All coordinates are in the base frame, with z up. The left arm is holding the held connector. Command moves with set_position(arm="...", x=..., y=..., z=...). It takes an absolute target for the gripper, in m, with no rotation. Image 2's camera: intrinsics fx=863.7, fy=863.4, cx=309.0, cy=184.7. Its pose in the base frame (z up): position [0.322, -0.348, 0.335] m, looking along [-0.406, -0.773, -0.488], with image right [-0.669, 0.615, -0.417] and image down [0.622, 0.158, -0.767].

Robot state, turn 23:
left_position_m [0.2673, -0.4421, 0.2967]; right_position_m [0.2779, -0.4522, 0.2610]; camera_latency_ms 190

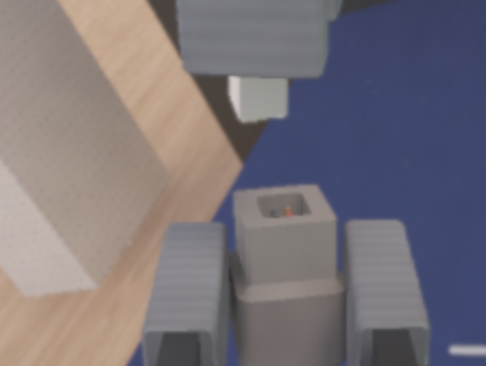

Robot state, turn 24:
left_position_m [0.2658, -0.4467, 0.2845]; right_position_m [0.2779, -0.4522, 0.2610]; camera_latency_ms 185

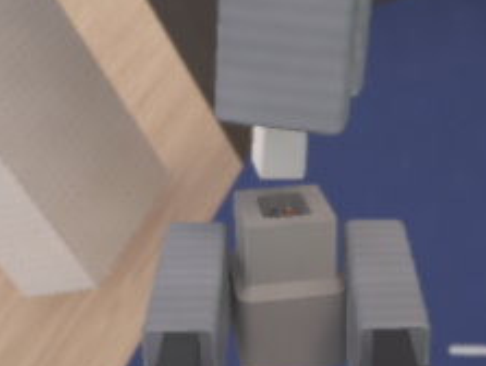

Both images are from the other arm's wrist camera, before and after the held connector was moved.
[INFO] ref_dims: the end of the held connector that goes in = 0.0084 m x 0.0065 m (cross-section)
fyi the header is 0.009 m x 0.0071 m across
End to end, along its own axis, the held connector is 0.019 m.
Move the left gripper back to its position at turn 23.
set_position(arm="left", x=0.2673, y=-0.4421, z=0.2967)
